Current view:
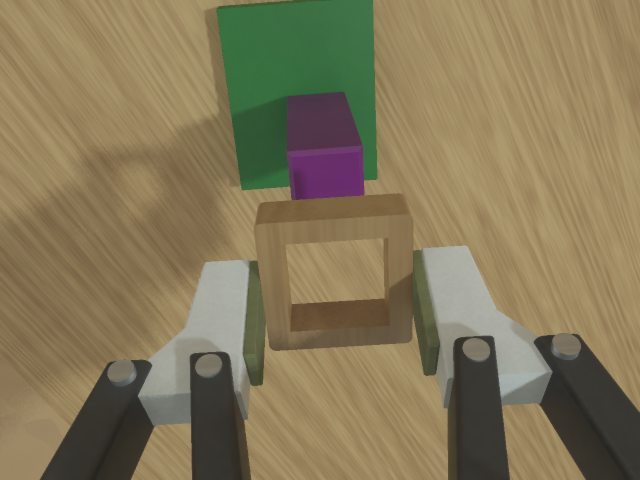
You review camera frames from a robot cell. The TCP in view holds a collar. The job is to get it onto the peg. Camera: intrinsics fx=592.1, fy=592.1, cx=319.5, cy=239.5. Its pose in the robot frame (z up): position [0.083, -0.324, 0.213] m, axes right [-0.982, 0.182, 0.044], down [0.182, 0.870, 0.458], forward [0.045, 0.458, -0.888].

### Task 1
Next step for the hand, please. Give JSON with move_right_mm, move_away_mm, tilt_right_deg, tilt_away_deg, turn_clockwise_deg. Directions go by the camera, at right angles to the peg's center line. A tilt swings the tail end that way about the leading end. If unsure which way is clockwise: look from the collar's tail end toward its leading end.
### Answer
{"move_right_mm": 0.6, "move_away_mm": -4.4, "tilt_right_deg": 2, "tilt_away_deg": -1, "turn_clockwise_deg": 0}
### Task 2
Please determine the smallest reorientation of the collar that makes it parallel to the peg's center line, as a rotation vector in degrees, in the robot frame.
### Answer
[1, -2, 0]
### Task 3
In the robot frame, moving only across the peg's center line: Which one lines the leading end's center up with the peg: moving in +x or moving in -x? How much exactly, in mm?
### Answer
-x, 1 mm
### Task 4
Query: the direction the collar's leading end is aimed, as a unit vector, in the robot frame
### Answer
[-0.04, -0.01, -1.00]
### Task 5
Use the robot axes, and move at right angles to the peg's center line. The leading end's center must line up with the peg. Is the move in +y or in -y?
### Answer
-y
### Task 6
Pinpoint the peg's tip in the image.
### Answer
(327, 185)
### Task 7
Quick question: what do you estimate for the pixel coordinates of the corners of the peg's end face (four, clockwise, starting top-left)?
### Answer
(291, 157), (358, 151), (361, 212), (297, 217)
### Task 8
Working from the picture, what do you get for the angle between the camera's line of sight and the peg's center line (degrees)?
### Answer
22 deg
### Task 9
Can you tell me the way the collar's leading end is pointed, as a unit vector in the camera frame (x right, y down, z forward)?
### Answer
[-0.01, -0.47, 0.88]
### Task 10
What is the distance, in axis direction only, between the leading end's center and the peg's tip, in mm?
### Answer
32 mm
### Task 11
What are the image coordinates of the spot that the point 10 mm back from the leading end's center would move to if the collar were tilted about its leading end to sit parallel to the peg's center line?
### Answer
(338, 285)
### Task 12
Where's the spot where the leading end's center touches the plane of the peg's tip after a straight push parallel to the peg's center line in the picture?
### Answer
(327, 201)
